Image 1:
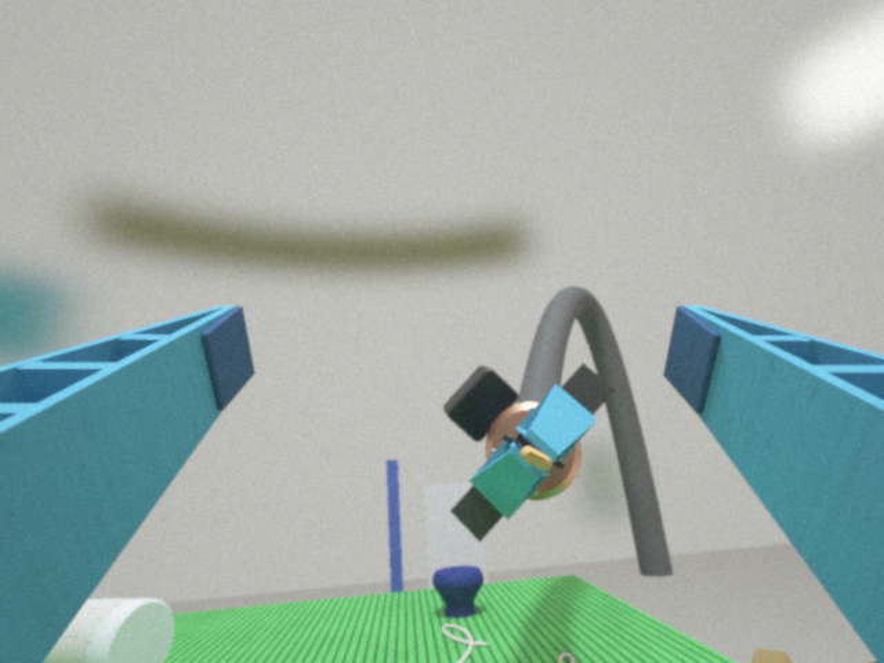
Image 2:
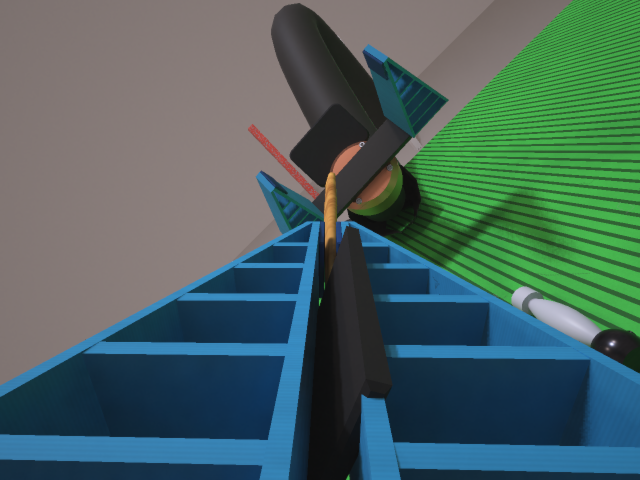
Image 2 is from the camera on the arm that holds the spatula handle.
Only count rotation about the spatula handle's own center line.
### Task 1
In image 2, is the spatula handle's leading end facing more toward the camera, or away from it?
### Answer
away
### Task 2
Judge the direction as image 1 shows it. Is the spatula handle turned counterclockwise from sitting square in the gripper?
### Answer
yes
